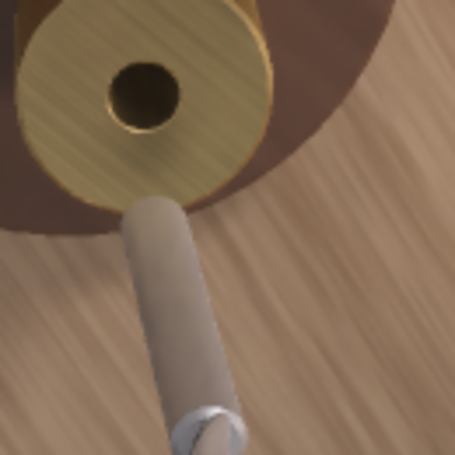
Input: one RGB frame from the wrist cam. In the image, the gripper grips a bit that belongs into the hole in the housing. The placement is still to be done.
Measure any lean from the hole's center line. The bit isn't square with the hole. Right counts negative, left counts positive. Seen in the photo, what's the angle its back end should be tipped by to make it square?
3.5°

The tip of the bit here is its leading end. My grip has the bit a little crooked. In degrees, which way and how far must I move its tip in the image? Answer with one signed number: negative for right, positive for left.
-3.5°

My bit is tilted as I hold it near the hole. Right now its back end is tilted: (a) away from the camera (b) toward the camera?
a

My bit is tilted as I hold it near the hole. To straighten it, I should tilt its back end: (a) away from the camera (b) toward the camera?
b

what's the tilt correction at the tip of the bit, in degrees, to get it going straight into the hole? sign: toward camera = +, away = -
-3.2°

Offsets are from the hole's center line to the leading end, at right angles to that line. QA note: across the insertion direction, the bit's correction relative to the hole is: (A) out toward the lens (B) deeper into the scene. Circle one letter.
A
